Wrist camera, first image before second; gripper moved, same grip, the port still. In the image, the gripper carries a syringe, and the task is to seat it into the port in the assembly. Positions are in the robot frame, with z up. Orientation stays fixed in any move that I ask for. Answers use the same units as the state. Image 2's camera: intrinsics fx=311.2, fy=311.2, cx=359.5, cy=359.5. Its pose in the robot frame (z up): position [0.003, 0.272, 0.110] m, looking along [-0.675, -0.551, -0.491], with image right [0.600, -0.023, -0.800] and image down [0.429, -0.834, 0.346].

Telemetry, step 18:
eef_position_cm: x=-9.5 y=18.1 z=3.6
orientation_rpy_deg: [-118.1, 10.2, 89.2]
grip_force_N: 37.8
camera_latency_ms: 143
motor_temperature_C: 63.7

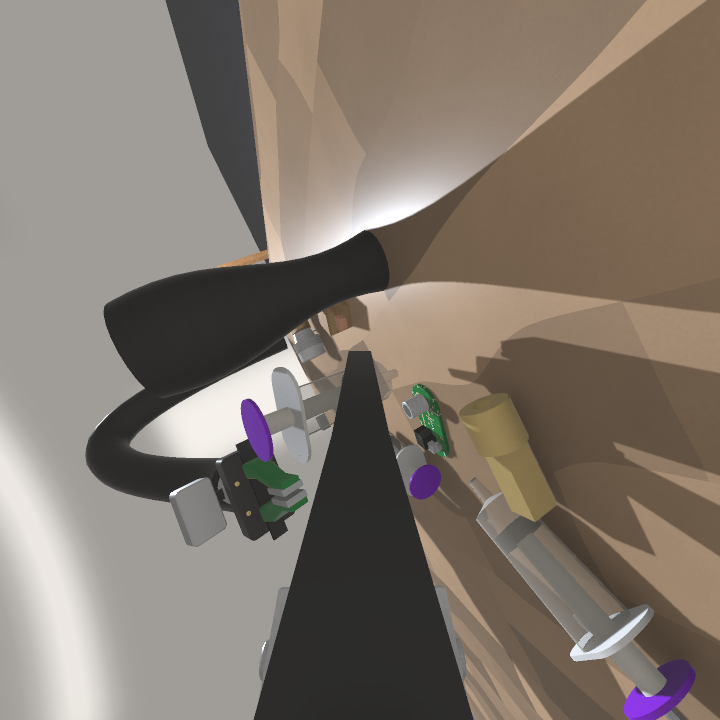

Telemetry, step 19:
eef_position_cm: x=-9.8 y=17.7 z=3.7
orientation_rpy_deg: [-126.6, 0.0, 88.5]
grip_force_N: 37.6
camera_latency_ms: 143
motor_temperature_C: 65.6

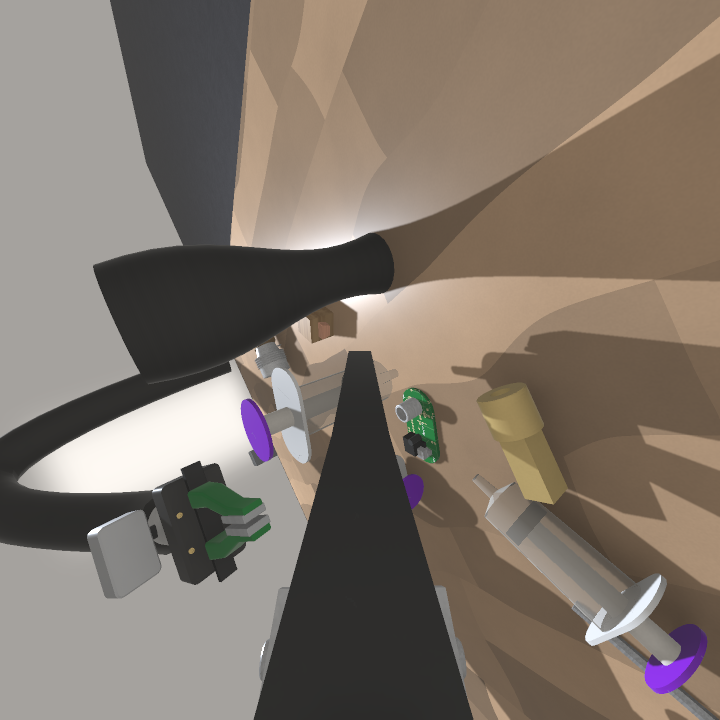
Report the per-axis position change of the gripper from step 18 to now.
x=-0.3 y=-0.4 z=0.1

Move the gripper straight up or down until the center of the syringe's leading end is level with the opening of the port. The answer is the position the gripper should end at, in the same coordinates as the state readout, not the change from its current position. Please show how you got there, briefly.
Now at x=-9.8 y=17.7 z=3.7
Move by x=0.0 y=0.0 z=-0.2
x: -9.8 + 0.0 = -9.8
y: 17.7 + 0.0 = 17.7
z: 3.7 - 0.2 = 3.5
Answer: x=-9.8 y=17.7 z=3.5
